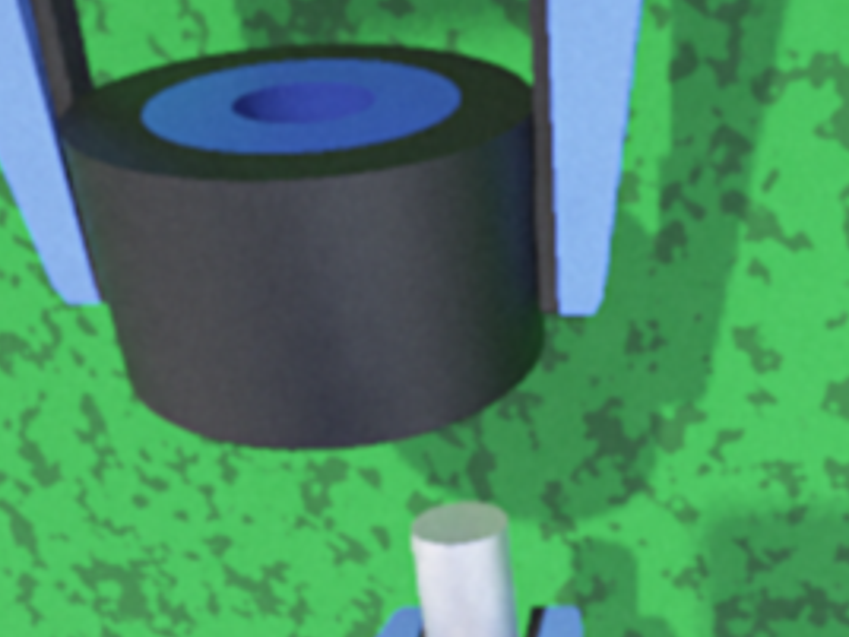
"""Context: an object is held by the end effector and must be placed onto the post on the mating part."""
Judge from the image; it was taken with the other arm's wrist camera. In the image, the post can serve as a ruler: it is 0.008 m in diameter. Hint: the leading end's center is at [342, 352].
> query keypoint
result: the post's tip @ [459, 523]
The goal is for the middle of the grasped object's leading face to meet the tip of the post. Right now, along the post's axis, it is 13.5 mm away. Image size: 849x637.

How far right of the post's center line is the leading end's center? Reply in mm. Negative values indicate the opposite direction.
-7.4
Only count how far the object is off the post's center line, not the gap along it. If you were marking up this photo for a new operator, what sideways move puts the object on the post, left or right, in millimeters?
Right, 7.4 mm
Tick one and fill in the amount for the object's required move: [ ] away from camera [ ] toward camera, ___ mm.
Toward camera, 6.0 mm
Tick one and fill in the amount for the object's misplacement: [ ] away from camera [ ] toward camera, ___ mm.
Away from camera, 6.0 mm
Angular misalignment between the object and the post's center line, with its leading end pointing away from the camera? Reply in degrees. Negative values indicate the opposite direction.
8
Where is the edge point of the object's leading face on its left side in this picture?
[130, 372]
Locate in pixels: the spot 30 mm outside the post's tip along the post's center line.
[412, 140]
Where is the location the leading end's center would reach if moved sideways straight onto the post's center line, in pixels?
[440, 366]
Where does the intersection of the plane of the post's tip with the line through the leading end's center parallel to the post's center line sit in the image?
[366, 504]
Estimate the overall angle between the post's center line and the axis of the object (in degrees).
8
